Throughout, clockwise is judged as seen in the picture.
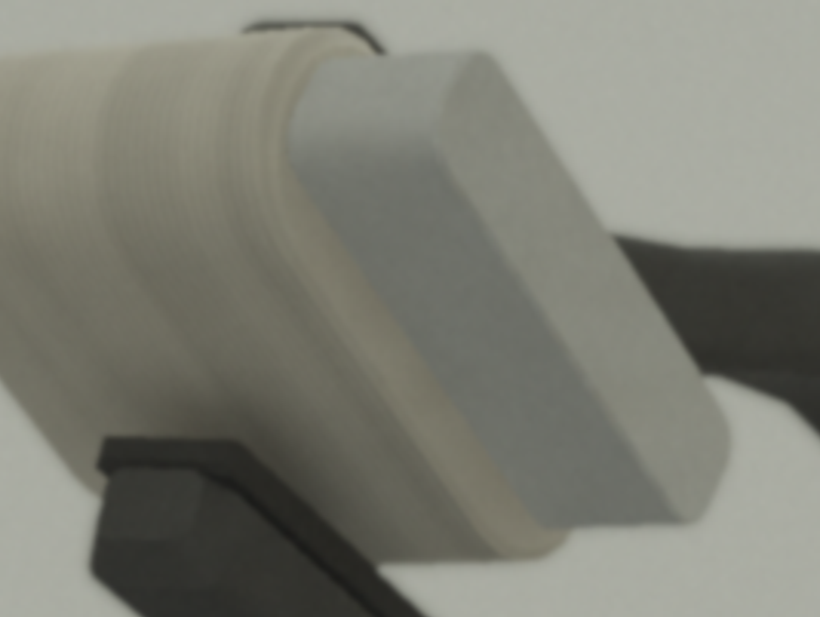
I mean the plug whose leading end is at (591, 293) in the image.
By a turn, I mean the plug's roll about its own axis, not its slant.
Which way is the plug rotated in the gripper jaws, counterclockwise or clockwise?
Clockwise
